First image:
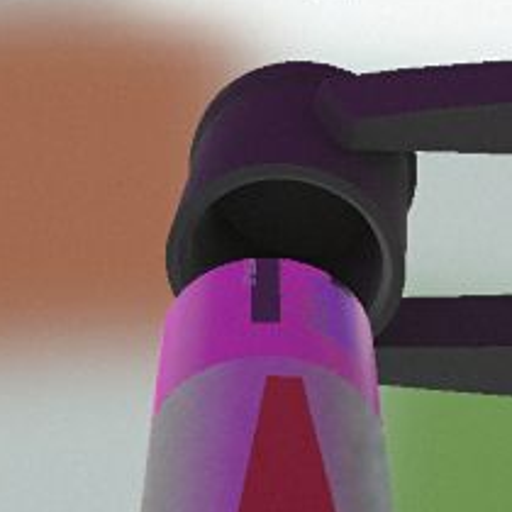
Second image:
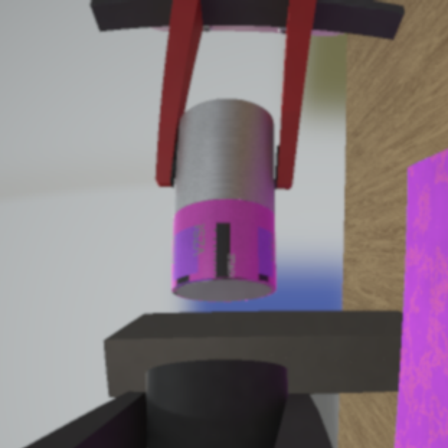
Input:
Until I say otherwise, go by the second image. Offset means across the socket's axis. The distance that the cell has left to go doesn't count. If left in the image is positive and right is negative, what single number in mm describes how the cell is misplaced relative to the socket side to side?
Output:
-2.5 mm

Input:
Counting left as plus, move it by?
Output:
2.5 mm

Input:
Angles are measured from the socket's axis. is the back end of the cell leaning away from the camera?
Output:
no

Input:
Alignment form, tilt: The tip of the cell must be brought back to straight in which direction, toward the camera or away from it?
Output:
The tip must be brought back 6° toward the camera.
